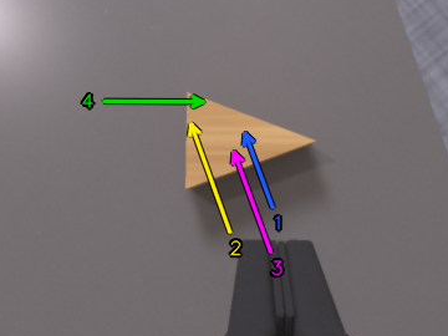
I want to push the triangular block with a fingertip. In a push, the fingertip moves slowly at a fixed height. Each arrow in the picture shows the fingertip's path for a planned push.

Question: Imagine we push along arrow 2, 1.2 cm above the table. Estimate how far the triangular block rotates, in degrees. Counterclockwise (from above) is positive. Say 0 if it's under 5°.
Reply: -59
